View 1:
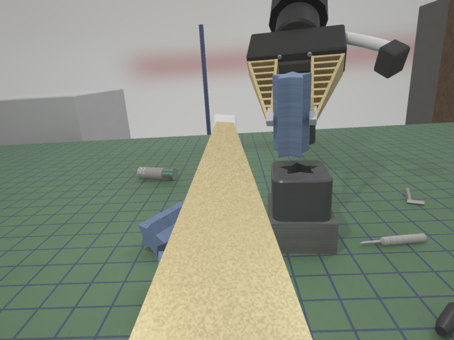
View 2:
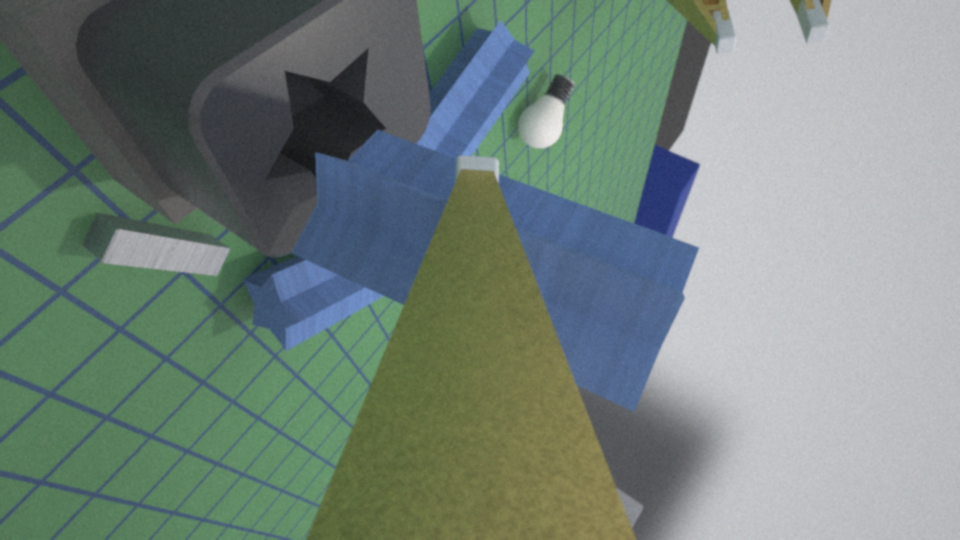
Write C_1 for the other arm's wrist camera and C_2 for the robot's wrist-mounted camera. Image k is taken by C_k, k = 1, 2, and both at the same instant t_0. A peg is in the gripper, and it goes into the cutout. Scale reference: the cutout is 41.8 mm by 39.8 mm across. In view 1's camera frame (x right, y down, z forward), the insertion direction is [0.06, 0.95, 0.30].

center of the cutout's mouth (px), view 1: [298, 168]
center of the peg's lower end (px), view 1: [290, 152]
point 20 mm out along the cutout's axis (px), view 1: [299, 149]
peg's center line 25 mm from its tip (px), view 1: [290, 129]
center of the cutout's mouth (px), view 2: [330, 128]
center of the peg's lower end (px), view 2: [344, 202]
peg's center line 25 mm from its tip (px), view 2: [432, 239]
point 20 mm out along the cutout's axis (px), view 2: [390, 159]
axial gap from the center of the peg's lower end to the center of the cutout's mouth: 14.5 mm
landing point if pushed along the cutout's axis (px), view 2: [303, 177]
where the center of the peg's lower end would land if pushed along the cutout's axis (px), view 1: [290, 165]
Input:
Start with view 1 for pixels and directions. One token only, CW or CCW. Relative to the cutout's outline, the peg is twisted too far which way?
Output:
CW
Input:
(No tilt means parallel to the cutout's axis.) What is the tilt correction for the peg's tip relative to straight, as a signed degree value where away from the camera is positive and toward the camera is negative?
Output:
-9°
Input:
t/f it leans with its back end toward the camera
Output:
true
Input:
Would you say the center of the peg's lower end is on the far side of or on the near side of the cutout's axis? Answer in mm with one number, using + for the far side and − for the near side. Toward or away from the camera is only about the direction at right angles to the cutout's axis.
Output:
11.6
